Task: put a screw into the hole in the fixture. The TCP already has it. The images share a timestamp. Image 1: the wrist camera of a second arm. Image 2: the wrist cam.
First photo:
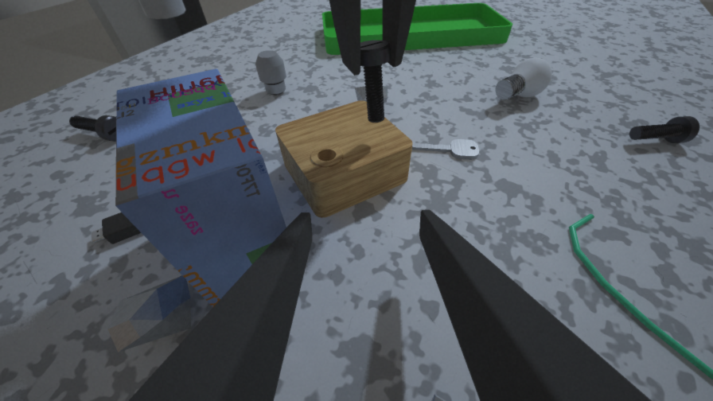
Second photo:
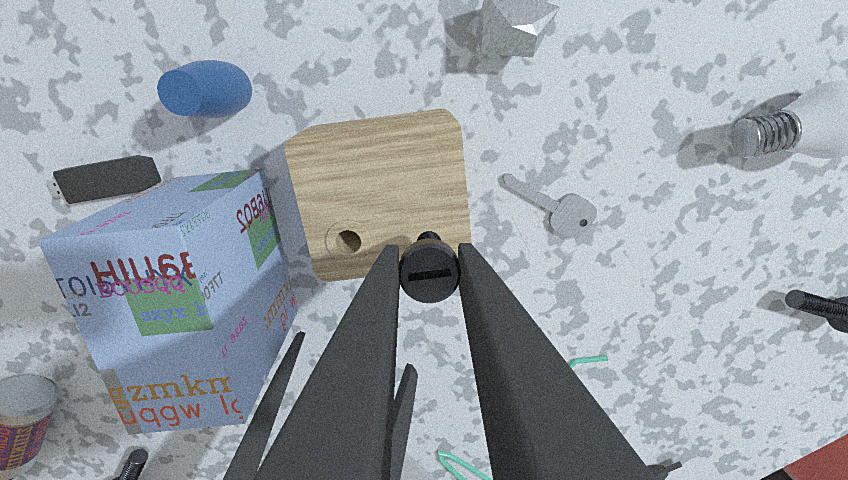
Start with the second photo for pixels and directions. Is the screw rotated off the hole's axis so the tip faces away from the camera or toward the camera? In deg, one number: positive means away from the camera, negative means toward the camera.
8
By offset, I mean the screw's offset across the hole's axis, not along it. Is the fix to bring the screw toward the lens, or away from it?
Away from the lens, 9.9 mm.
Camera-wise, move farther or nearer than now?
Farther
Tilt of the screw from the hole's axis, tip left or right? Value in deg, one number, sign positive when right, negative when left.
3
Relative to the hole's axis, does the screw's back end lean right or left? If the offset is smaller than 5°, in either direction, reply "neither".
neither
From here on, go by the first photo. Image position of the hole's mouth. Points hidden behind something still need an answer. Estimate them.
[326, 154]
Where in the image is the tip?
[376, 119]
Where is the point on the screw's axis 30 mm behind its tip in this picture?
[372, 64]
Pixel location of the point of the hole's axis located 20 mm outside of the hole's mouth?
[322, 124]
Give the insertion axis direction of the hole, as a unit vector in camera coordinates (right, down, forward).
[0.01, 0.66, 0.75]
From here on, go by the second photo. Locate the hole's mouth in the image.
[348, 242]
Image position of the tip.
[428, 242]
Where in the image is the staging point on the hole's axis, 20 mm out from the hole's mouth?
[340, 262]
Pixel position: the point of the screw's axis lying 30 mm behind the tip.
[429, 265]
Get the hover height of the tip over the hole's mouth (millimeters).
12.1 mm
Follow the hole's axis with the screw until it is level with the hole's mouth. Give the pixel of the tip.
[427, 231]
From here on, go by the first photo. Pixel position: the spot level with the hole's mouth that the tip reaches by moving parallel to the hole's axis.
[375, 136]
